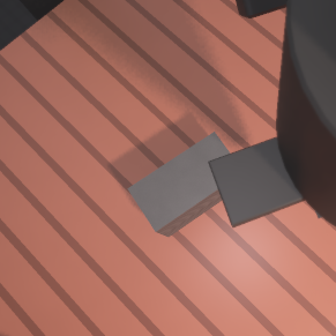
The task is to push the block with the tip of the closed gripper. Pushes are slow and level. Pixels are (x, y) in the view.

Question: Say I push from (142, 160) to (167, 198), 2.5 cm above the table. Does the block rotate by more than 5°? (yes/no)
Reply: yes
